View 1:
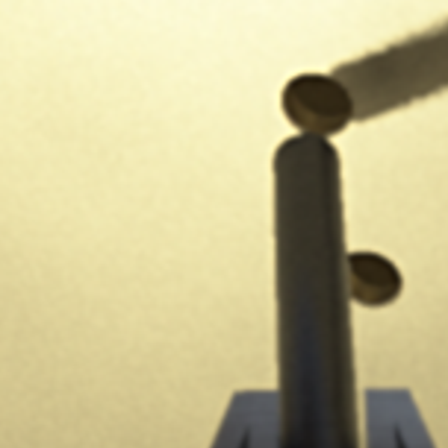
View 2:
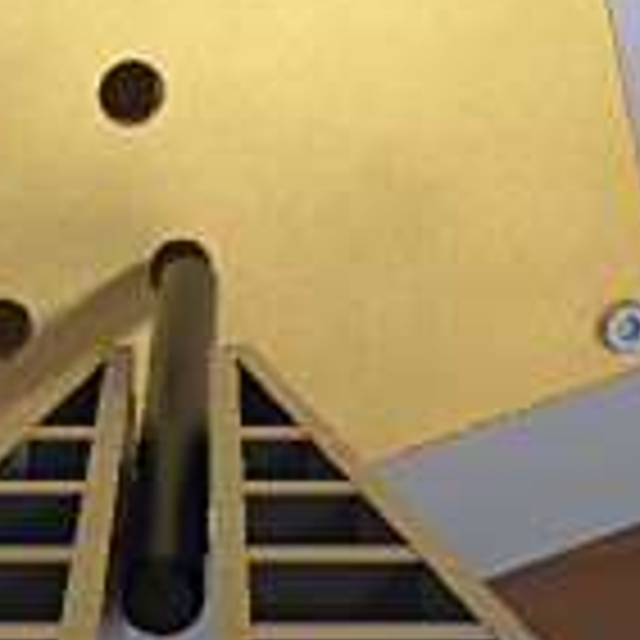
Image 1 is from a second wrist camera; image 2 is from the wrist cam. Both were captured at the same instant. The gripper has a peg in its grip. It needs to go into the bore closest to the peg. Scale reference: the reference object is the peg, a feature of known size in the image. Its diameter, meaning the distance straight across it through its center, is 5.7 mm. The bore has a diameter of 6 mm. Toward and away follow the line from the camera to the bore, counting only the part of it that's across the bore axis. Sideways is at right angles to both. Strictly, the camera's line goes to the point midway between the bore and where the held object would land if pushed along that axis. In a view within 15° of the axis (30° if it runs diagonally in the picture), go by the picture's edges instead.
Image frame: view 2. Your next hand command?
Swing the peg's tail end 16° to the right, pivoting on its tip. Move the peg 1 mm to the right and 1 mm toward the bottom of the picture. Then guide it straight in.
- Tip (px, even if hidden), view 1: (306, 156)
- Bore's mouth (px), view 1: (316, 105)
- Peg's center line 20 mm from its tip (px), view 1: (312, 301)
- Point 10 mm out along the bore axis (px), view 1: (285, 170)
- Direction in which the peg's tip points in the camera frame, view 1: [-0.04, -0.68, 0.73]
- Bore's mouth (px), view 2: (180, 270)
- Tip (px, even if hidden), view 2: (189, 284)
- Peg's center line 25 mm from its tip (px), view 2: (180, 380)
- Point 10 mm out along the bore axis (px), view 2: (207, 300)
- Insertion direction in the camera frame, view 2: [-0.24, -0.25, 0.94]
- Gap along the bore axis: 7 mm
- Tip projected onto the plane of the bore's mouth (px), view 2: (172, 264)
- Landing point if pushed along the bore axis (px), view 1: (326, 113)
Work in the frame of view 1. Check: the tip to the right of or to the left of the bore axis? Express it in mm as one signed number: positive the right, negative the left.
1
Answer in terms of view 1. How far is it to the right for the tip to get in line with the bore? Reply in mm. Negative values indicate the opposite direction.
-1
